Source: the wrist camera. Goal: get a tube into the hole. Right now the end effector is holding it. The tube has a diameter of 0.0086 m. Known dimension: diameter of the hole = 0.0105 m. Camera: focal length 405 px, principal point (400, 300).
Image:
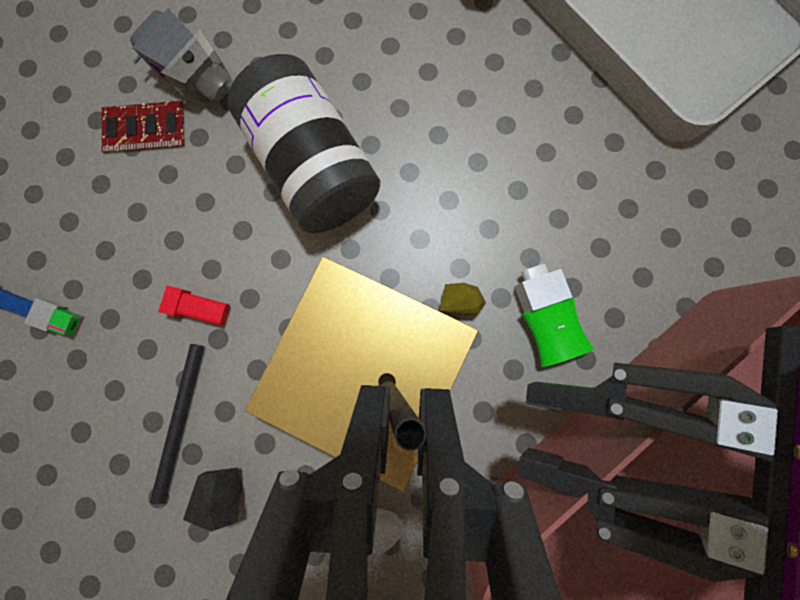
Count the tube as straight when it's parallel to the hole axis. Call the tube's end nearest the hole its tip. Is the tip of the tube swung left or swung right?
It's swung left.
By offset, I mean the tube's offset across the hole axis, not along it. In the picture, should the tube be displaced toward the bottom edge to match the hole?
No
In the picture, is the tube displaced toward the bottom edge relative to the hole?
Yes
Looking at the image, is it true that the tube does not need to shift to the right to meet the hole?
Yes
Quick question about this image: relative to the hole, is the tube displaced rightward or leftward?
It's displaced rightward.
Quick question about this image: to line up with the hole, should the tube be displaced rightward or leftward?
It should be displaced leftward.
